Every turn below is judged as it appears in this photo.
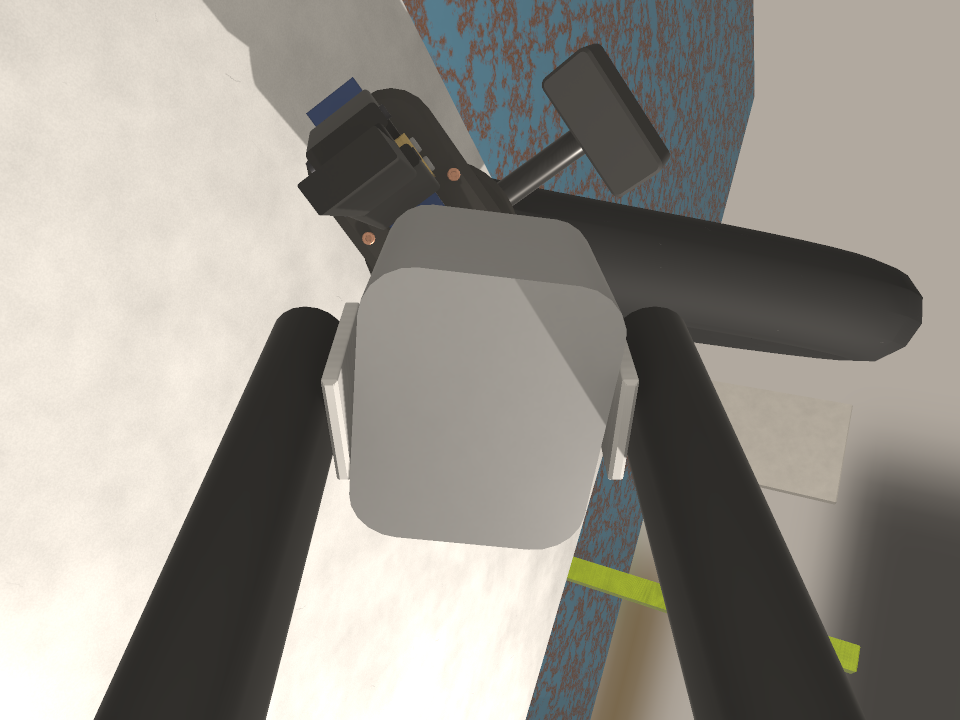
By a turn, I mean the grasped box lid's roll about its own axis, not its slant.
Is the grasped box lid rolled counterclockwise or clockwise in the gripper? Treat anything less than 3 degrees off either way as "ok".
Clockwise
